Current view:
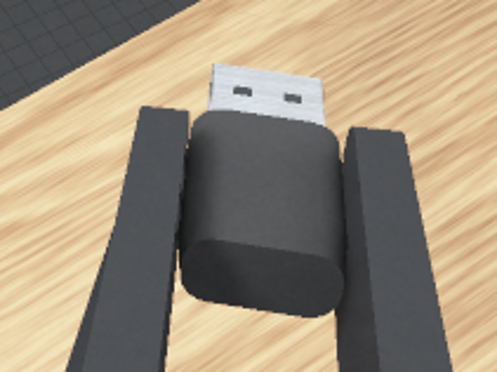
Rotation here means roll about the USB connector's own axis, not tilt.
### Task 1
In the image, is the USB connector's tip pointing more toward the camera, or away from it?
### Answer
Away
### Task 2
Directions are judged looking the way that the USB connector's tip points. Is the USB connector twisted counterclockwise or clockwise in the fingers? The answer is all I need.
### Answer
Clockwise
